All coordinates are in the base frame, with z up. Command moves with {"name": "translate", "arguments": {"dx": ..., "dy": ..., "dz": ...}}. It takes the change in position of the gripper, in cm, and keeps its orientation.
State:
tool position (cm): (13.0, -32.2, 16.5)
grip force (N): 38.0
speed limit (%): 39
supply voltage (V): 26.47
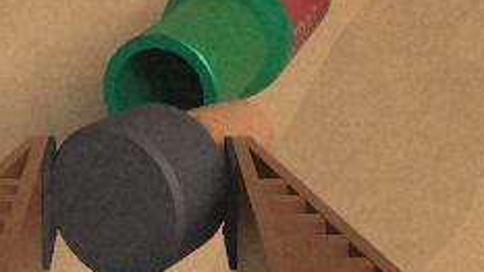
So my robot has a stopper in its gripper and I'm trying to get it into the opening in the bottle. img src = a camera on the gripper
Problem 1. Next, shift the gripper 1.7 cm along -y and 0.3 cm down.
{"name": "translate", "arguments": {"dx": 0.0, "dy": -1.7, "dz": -0.3}}
